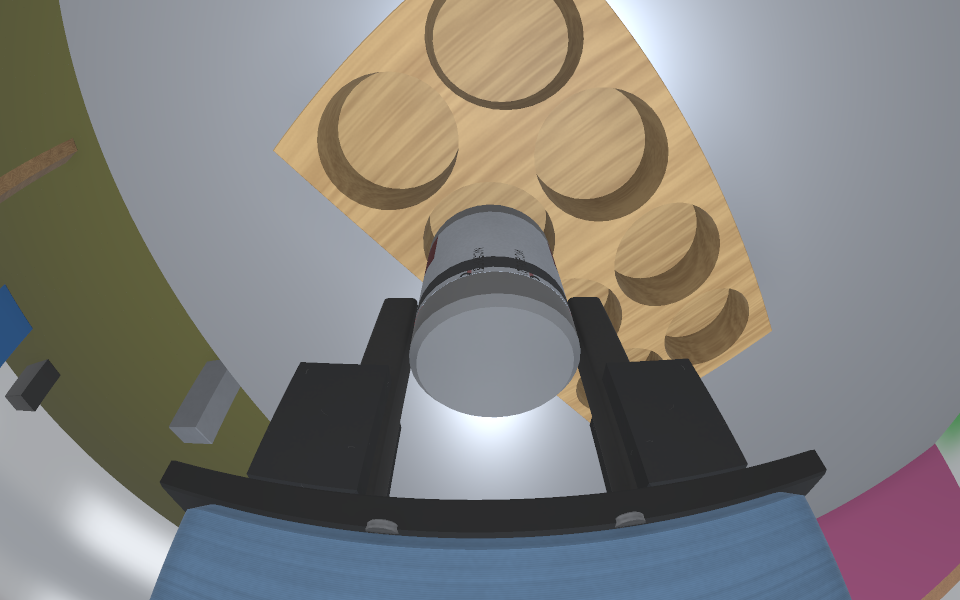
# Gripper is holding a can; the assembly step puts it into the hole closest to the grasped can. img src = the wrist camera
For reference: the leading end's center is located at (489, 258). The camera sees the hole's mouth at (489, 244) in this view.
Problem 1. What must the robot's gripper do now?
It's lined up and straight, so slide it straight in.
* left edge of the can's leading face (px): (436, 261)
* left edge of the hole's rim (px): (423, 248)
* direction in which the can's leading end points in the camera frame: [-0.01, -0.59, 0.81]
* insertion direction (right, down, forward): [0.00, -0.59, 0.81]
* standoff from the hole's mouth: 8 mm
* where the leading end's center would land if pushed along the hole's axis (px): (489, 247)
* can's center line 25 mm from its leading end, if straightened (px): (491, 300)
